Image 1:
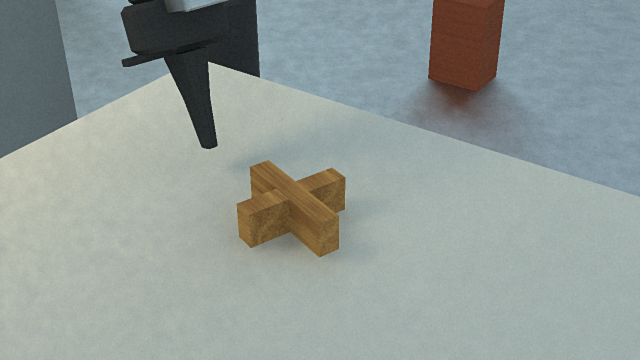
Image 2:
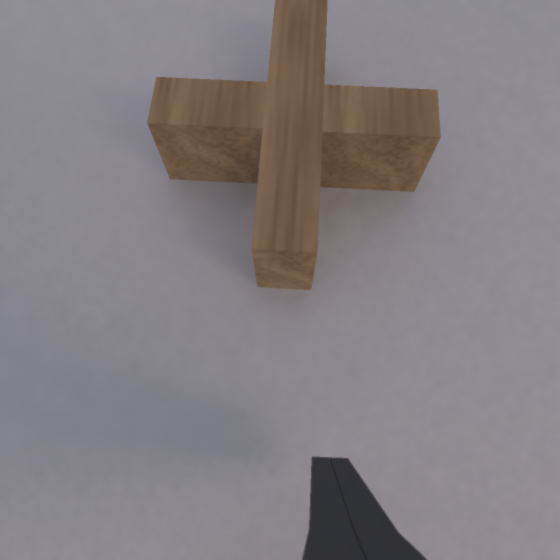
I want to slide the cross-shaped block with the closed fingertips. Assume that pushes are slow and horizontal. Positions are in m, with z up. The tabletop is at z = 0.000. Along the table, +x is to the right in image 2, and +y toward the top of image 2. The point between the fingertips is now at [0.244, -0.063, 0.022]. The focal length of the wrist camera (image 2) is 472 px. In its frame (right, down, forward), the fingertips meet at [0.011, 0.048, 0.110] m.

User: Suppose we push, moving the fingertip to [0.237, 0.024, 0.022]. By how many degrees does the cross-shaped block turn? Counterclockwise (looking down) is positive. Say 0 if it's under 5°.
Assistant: 0

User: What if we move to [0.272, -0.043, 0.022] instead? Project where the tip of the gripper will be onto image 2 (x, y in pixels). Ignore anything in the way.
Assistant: [441, 397]

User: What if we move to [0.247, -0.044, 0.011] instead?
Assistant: [335, 406]

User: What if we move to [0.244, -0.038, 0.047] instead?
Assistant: [334, 360]

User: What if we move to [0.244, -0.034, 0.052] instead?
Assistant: [336, 334]

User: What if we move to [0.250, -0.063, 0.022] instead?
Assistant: [354, 485]

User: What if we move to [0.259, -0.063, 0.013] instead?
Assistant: [384, 483]

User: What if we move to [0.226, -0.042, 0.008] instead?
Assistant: [255, 399]
